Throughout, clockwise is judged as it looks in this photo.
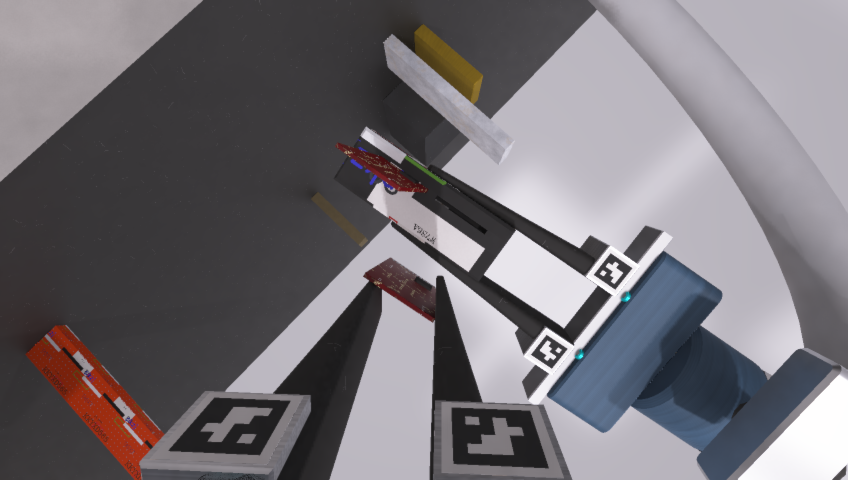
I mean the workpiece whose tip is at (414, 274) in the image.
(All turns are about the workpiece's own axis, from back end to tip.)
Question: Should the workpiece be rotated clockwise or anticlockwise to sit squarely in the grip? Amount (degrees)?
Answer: 32° anticlockwise
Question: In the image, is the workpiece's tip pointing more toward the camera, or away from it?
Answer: Away
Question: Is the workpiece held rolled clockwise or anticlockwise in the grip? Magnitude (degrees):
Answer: 32° clockwise
